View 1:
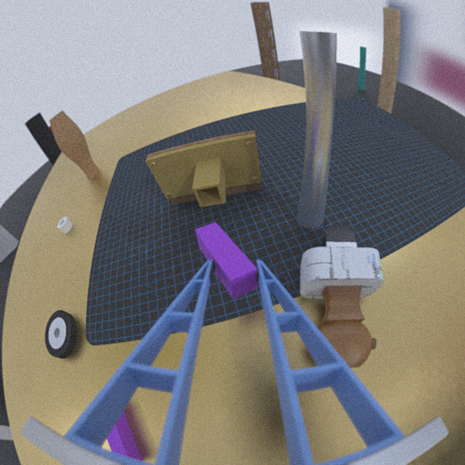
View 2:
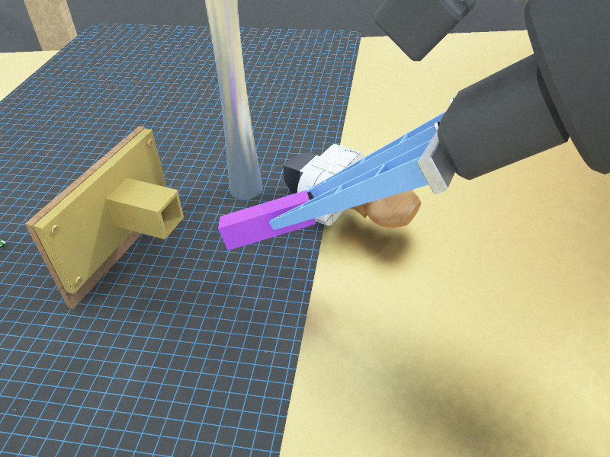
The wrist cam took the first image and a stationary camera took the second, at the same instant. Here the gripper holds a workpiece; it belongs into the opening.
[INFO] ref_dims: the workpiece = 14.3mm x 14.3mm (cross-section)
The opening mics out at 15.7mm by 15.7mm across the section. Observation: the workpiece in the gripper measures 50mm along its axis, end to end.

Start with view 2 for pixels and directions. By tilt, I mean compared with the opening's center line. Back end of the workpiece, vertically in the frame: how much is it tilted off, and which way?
31°, up

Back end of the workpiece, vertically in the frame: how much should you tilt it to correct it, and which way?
31°, down

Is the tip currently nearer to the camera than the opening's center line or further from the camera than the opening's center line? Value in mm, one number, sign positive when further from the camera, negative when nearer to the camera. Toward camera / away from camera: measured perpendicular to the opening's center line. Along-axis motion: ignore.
1.7

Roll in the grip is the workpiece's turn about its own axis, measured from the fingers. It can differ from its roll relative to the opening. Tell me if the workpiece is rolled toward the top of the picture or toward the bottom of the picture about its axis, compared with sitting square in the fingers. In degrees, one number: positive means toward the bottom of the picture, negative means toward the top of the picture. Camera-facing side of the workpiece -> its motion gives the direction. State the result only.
5

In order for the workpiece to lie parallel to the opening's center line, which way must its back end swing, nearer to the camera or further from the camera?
Nearer

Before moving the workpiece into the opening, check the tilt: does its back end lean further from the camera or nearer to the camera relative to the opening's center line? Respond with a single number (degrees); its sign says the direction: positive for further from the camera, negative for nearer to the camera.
10

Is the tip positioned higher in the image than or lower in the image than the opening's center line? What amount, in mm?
2.8 mm lower

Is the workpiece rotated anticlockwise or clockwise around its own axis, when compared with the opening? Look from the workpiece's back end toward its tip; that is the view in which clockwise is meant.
Clockwise

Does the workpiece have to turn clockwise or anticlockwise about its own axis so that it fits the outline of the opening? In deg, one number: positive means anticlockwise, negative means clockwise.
11
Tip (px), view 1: [207, 234]
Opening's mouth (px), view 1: [209, 196]
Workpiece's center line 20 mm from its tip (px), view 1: [219, 251]
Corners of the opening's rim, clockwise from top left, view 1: [196, 190], [217, 186], [221, 201], [202, 204]
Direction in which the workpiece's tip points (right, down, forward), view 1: [-0.46, -0.47, 0.75]
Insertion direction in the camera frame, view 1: [-0.04, -0.80, 0.60]
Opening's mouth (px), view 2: [171, 214]
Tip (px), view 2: [223, 233]
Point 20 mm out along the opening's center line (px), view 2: [202, 222]
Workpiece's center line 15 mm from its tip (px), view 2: [249, 225]
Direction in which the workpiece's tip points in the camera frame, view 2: [-0.95, 0.29, 0.08]
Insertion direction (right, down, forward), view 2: [-0.93, -0.22, 0.29]
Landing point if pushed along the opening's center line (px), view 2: [171, 220]
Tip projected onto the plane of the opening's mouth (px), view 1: [209, 199]
